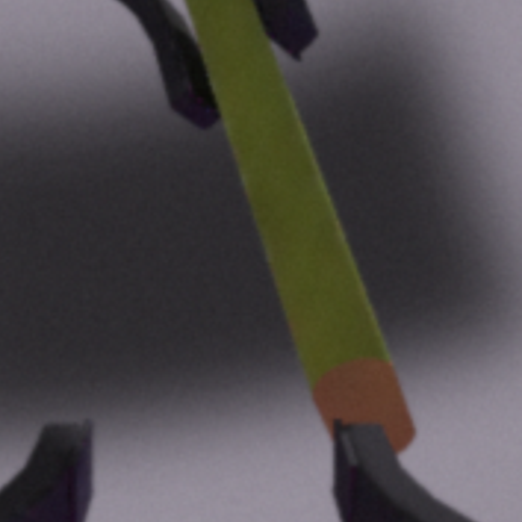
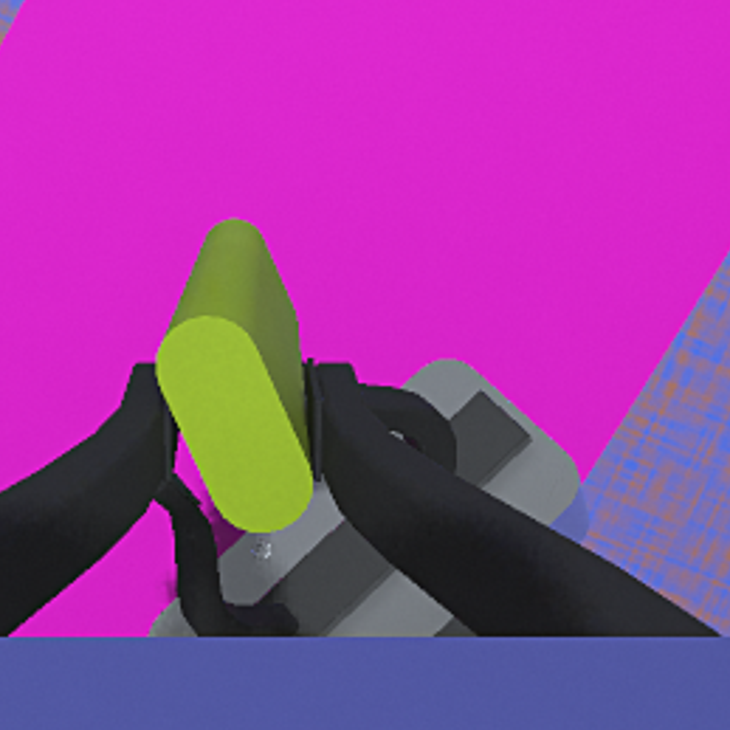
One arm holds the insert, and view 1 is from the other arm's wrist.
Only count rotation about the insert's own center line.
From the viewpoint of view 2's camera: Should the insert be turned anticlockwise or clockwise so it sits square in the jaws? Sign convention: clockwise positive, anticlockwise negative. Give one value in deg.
+24
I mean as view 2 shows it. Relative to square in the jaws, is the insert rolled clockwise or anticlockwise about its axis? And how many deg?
24 degrees anticlockwise
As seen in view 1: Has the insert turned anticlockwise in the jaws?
no
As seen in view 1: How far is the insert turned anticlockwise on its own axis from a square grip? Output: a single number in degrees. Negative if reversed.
-24
